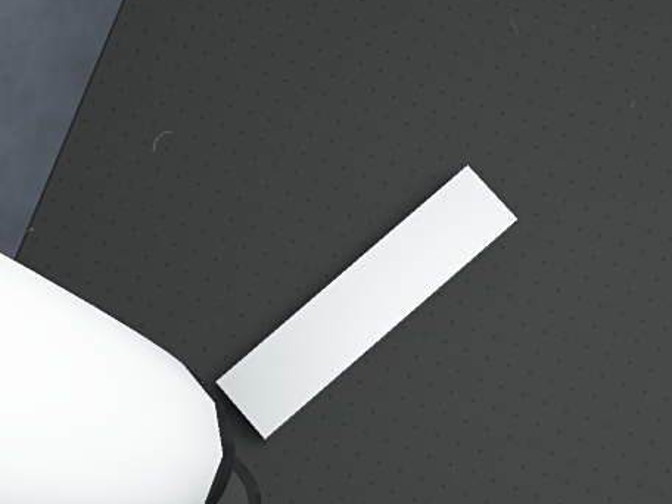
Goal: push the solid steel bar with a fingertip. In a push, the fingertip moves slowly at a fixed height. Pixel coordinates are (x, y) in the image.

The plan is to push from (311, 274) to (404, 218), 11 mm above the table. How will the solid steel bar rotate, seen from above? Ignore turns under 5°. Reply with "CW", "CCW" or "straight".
straight
